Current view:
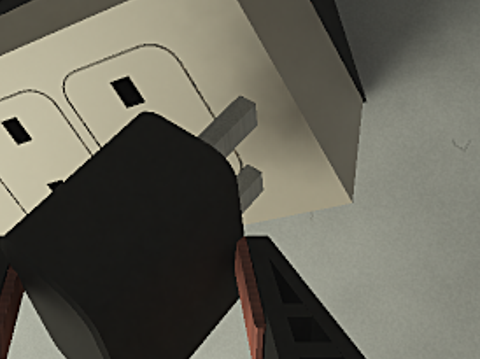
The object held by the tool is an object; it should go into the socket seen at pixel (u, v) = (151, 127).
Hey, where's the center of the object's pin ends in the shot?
(253, 144)

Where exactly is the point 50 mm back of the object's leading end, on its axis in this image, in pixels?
(81, 325)

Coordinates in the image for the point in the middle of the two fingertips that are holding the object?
(132, 251)

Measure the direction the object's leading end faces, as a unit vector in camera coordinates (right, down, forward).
[0.68, -0.56, 0.47]

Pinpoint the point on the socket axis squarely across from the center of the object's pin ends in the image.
(136, 157)

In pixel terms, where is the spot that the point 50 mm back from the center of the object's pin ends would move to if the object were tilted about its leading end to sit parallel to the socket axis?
(191, 350)

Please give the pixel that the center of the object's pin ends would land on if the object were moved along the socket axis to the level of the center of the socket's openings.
(262, 113)

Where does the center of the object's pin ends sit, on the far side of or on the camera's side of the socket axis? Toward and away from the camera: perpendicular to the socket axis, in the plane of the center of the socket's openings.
Camera's side

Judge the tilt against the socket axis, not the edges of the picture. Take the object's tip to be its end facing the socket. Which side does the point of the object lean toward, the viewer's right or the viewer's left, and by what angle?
The viewer's right, 21°

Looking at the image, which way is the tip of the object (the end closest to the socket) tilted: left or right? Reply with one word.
right

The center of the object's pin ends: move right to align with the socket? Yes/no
No

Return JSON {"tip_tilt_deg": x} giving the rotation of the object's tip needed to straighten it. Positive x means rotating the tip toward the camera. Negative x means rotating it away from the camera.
{"tip_tilt_deg": -21}

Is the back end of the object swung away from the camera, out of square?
Yes

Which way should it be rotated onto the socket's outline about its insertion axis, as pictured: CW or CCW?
CCW

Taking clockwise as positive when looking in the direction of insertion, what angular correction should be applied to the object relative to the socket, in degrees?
-29°

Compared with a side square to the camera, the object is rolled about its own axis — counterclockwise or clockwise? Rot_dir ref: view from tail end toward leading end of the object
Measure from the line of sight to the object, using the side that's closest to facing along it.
Counterclockwise
